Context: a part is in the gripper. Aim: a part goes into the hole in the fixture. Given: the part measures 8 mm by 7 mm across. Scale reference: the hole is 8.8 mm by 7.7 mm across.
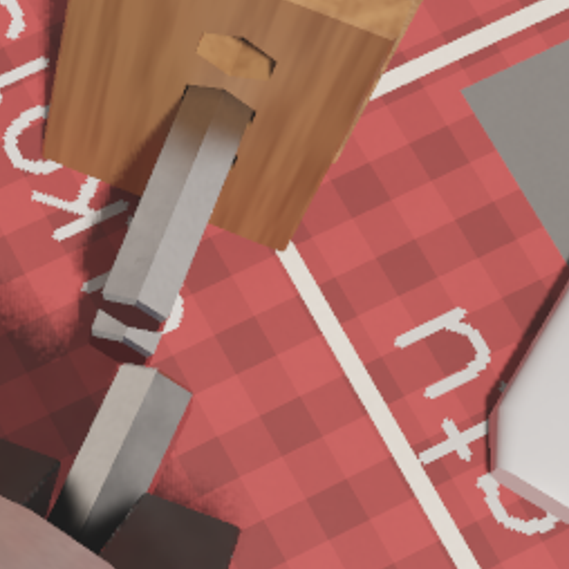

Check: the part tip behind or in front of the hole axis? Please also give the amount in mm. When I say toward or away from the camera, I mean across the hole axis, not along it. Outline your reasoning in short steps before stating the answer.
Leading end at [158, 382], hole at [236, 56]
Gap along the axis ≈ 34.3 mm
Pushed straight in, it lands at [288, 64]
Its miss has a component of 11.5 px toward the viewer
Scale that way ≈ 4.73 px/mm
Offset = 11.5 / 4.73 = 2.4 mm
Answer: 2.4 mm in front
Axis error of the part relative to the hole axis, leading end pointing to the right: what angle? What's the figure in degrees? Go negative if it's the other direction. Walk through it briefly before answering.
Leading end at [158, 382]
10 mm back along its center line: [113, 478]
If it were straight, that would be at [118, 481]
The difference has a component of 6.0 px to the left
At about 11.24 px/mm, that's 6.0 / 11.24 = 0.5 mm
Its tail end leans asin(0.5 / 10) = 3° that way, so its leading end points to the right
Answer: 3
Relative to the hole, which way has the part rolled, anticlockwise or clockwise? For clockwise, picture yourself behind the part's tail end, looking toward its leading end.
anticlockwise
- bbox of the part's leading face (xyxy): [128, 364, 189, 401]
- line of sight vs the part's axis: 71 deg
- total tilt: 3 deg
